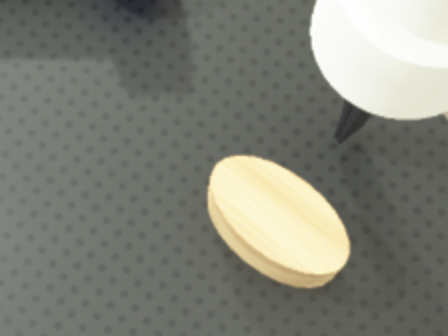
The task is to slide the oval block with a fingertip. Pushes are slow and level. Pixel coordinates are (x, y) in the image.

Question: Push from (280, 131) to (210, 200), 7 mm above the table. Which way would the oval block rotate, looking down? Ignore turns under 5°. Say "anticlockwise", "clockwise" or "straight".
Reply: anticlockwise
